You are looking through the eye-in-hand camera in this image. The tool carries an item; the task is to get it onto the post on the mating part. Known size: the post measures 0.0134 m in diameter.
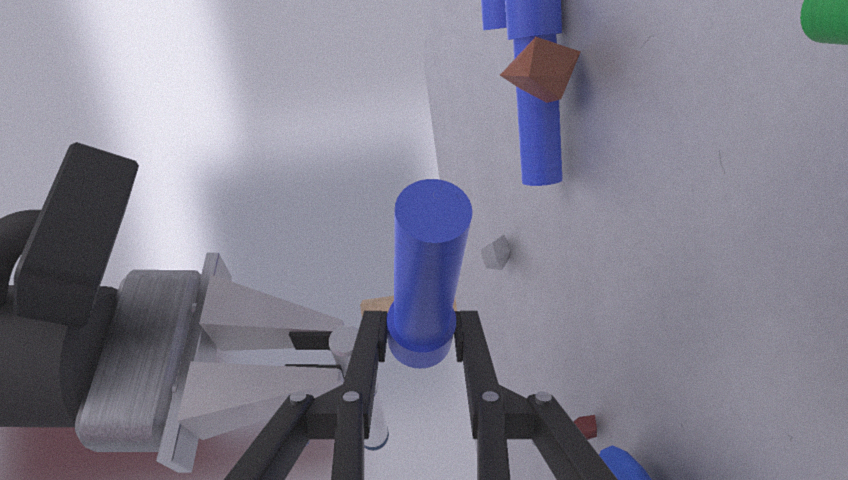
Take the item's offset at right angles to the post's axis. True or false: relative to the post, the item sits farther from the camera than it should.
False
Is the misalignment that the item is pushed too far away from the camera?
No
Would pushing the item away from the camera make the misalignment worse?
No
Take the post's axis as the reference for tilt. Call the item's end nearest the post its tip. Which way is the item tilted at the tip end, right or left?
Left
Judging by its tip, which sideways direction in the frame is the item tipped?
Left
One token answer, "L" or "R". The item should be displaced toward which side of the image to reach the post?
L
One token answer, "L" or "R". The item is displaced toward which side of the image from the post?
R
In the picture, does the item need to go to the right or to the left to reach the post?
It needs to go to the left.
